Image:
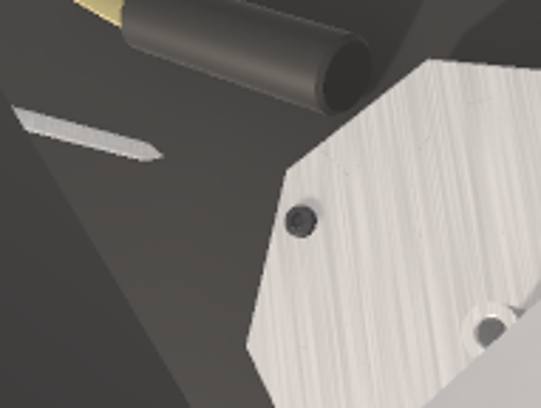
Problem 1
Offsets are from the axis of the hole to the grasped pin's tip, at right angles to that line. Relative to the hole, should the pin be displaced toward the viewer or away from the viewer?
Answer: Toward the viewer
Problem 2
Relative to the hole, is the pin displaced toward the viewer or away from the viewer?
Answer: Away from the viewer
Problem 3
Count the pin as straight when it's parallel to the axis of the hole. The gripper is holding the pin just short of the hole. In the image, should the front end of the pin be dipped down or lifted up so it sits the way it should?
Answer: down
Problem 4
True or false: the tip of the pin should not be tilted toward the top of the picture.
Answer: True
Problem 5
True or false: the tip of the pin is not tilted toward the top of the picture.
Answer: False
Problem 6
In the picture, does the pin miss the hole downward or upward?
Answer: It misses upward in the picture.
